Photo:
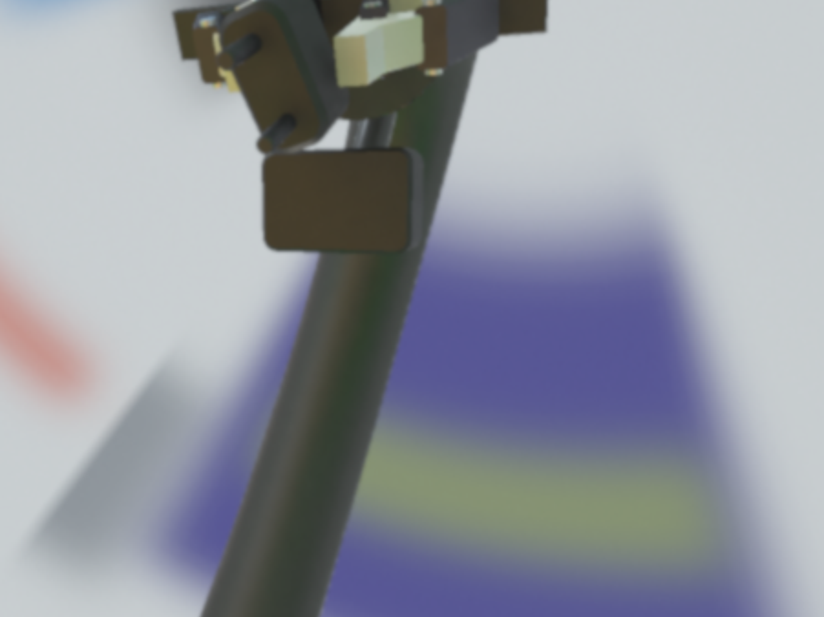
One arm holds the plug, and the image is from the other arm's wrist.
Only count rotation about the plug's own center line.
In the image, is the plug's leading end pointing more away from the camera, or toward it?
toward
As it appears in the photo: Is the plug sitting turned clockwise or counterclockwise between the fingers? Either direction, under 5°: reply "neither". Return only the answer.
counterclockwise
